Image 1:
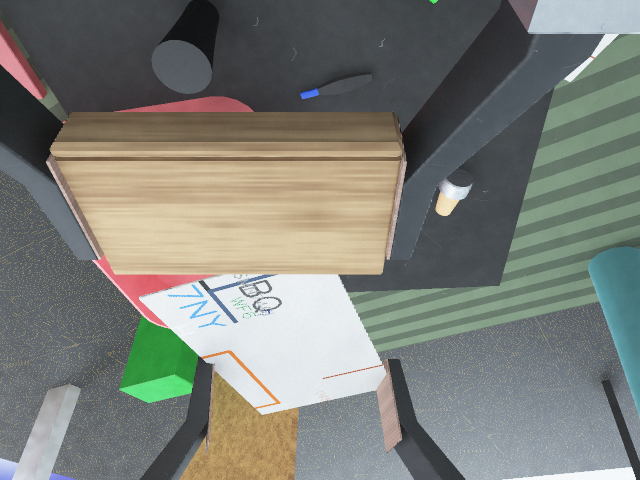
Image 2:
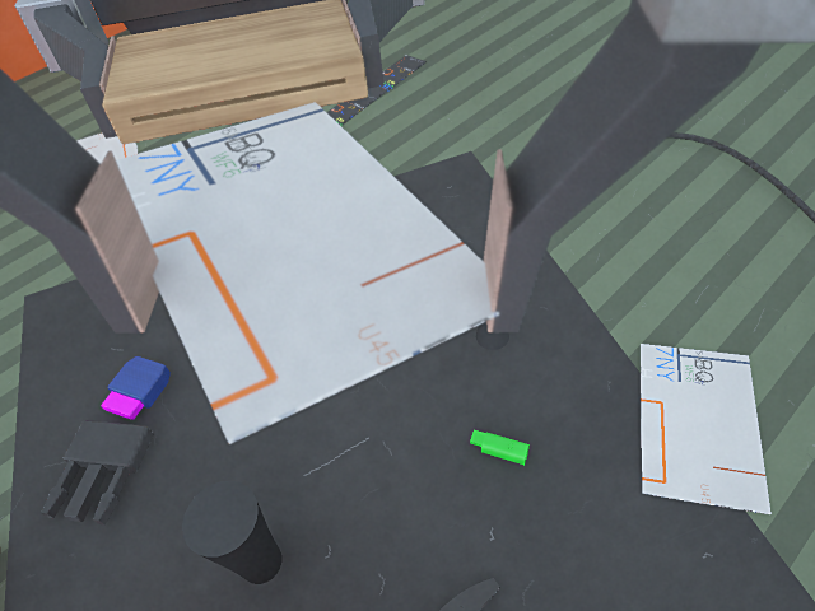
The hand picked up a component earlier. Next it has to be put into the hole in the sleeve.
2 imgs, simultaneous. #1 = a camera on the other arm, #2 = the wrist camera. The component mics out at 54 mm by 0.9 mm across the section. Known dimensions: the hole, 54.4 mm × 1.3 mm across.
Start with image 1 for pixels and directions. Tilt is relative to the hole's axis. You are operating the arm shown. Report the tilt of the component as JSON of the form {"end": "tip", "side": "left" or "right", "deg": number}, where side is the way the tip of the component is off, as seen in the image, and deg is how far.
{"end": "tip", "side": "left", "deg": 18}

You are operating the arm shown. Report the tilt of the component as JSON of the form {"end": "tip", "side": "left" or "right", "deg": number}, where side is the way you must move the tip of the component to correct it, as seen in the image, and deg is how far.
{"end": "tip", "side": "right", "deg": 18}

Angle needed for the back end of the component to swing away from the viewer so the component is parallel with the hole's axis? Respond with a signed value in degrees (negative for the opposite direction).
5

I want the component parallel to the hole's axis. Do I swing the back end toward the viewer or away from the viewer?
away

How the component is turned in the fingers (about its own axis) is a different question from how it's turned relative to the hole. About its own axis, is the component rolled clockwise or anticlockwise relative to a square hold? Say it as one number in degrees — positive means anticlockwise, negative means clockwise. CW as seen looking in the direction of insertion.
1

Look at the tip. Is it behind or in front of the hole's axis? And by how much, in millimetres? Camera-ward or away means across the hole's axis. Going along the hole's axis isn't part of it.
3.8 mm behind

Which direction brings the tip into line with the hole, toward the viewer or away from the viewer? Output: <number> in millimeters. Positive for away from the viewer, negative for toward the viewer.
-3.8

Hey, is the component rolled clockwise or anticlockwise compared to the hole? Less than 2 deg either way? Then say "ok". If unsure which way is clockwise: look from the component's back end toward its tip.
clockwise

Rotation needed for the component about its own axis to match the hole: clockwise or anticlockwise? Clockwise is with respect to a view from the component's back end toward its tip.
anticlockwise
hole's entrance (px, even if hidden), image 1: (250, 256)
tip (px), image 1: (227, 272)
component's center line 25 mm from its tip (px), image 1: (264, 320)
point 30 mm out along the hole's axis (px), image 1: (261, 320)
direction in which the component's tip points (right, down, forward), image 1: [-0.32, -0.63, -0.71]
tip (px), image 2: (215, 132)
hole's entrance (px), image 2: (241, 100)
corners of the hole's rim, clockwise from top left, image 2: (136, 118), (341, 79), (342, 84), (138, 122)
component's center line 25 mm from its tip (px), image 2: (252, 181)
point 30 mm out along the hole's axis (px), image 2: (246, 167)
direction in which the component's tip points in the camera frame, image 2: [-0.51, -0.60, 0.61]
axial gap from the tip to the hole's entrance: 9.3 mm
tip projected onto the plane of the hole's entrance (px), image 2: (215, 113)
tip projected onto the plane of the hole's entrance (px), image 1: (222, 250)
